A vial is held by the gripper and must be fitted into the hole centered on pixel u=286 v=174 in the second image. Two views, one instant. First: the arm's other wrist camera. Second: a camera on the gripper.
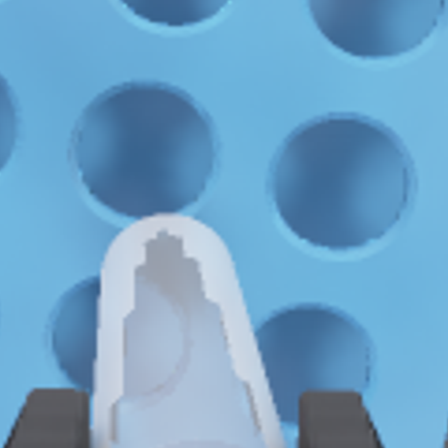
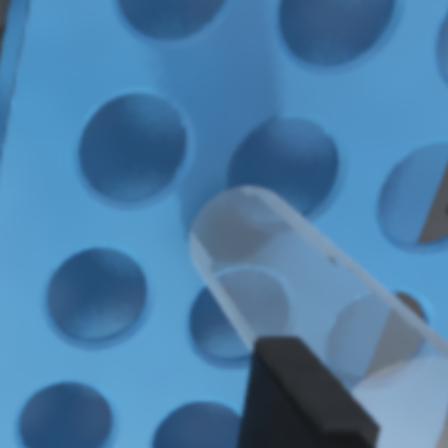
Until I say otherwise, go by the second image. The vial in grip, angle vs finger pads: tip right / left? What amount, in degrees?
right, 3 degrees
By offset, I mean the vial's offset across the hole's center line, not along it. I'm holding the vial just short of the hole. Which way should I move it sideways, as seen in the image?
Right.
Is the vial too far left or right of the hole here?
left
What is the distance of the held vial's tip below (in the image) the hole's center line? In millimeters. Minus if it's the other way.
12.5
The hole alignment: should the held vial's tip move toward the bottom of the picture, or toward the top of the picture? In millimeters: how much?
up, 12.5 mm
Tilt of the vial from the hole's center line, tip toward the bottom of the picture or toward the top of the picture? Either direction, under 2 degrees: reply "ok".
ok
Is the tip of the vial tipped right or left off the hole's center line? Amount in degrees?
right, 3 degrees
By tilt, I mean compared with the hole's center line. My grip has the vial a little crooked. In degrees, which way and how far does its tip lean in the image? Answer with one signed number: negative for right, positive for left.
-3°
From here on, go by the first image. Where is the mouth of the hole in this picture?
(117, 344)
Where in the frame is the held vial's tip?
(167, 277)
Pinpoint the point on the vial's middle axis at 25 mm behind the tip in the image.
(173, 326)
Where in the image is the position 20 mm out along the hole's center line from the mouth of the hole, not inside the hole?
(109, 386)
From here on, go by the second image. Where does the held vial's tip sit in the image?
(240, 236)
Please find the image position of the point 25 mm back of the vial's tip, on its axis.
(272, 273)
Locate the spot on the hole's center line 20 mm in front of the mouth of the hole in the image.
(322, 198)
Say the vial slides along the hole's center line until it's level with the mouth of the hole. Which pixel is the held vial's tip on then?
(236, 233)
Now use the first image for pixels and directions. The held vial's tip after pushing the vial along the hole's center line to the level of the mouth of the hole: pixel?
(168, 273)
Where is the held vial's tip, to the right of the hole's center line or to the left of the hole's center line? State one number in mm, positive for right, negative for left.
6.7
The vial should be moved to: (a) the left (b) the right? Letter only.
a
